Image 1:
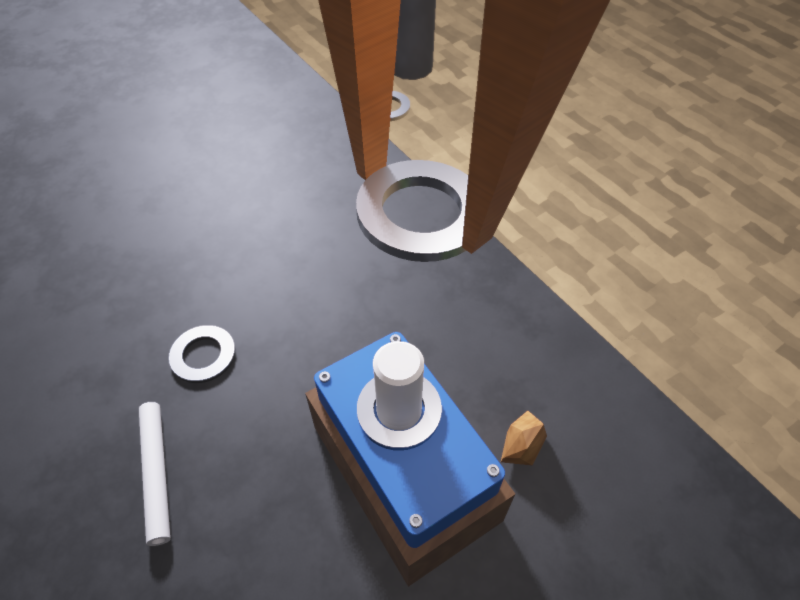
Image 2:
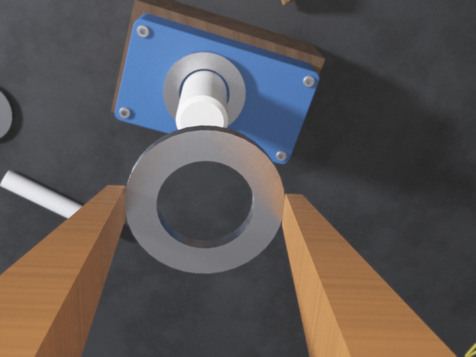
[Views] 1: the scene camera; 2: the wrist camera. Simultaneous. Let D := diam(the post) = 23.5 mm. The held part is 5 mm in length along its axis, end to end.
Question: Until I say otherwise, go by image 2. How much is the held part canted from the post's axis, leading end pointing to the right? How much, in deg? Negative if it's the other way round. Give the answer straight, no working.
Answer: -2

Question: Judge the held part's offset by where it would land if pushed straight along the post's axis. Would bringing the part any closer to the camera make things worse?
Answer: Yes

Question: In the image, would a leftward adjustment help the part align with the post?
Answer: Yes

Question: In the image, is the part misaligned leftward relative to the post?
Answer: No

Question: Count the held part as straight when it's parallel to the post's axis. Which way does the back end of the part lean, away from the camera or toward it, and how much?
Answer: Toward the camera, 2 degrees.

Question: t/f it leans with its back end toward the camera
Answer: true
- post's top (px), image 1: (398,360)
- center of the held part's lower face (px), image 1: (421,213)
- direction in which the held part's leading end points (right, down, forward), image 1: [-0.04, 0.60, 0.80]
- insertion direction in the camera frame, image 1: [0.00, 0.60, 0.80]
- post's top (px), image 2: (201,122)
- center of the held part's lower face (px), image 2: (205,199)
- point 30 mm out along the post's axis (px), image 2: (199,146)
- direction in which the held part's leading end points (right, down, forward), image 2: [-0.07, -0.40, 0.92]
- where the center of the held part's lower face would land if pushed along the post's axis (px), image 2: (210,104)
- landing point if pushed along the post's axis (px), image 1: (416,354)

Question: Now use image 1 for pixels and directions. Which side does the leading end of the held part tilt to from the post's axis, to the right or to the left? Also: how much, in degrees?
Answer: 3° left

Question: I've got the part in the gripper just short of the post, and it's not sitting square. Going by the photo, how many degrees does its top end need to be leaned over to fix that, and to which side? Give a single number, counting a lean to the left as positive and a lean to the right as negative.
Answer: 3°
